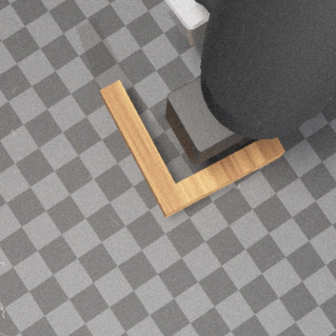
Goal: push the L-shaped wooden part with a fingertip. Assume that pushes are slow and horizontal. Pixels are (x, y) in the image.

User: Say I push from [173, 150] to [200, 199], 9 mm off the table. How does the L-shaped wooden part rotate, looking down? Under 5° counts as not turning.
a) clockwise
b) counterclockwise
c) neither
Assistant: c
